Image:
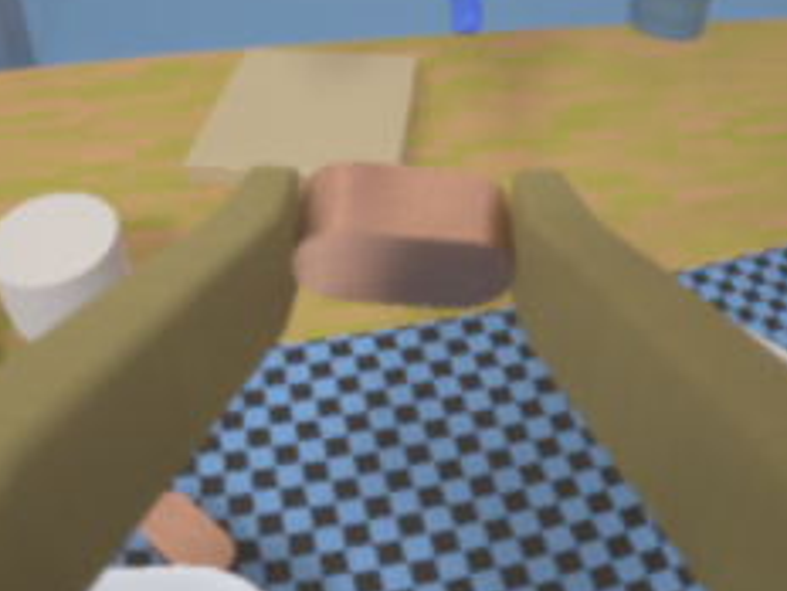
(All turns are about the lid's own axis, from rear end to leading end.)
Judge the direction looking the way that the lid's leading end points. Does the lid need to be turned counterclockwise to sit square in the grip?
yes

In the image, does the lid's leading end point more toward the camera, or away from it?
away
